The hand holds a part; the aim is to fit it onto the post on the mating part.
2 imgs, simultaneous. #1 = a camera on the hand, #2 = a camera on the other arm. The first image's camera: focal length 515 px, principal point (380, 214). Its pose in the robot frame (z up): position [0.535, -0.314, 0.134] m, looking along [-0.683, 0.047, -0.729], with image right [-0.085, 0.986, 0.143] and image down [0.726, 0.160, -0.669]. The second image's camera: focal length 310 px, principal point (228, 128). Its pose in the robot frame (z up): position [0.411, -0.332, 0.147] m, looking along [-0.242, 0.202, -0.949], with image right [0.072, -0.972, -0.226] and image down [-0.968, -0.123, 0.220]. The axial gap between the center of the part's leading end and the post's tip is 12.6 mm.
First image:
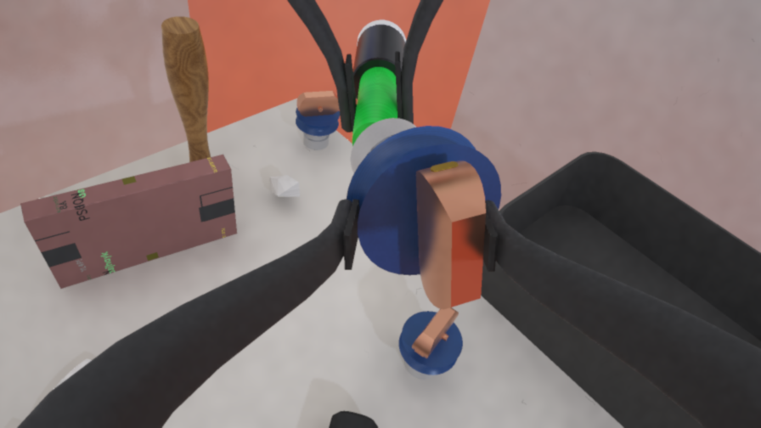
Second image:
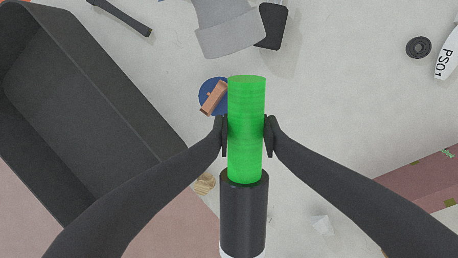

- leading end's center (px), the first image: (387, 154)
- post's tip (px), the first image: (374, 142)
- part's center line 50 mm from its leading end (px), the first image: (458, 250)
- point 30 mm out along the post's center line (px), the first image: (370, 197)
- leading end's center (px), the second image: (235, 46)
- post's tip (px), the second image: (246, 78)
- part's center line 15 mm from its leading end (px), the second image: (220, 5)
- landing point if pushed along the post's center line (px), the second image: (234, 80)
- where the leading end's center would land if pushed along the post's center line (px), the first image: (388, 133)
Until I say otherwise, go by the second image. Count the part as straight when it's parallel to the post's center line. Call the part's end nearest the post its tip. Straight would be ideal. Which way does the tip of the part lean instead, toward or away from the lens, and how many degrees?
Away from the lens, 3.7°
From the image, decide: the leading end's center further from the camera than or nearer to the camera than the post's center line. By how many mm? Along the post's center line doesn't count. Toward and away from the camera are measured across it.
nearer, 3.1 mm
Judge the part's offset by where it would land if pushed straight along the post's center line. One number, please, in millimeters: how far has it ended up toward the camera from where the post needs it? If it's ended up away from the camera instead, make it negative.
+3.1 mm
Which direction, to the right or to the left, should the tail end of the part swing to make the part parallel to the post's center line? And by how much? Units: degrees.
right, 20.4°
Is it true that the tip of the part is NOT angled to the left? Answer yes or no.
yes
